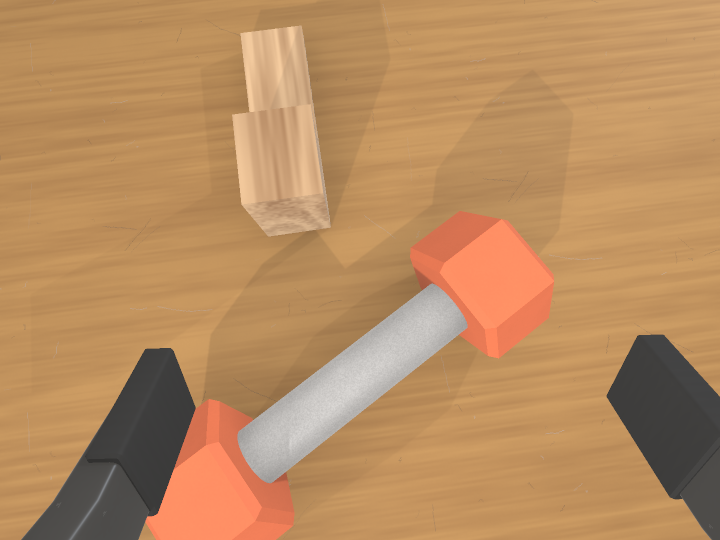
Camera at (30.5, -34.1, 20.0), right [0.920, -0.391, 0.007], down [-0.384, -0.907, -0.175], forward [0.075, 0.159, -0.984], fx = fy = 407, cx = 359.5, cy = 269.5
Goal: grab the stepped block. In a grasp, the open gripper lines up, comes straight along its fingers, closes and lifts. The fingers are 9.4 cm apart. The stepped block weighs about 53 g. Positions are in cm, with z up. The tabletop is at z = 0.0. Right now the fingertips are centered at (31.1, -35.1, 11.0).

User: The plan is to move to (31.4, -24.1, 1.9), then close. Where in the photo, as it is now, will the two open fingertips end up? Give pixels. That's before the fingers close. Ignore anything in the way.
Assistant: (196, 142) and (391, 137)

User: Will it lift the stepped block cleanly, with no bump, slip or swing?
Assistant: Yes.

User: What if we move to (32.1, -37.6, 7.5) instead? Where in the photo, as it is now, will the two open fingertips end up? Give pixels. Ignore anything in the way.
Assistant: (296, 438) and (615, 428)

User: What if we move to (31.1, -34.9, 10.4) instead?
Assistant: (194, 371) and (600, 359)

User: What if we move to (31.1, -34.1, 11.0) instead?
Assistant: (172, 338) and (598, 326)

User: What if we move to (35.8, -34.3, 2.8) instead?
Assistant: (364, 299) and (584, 293)
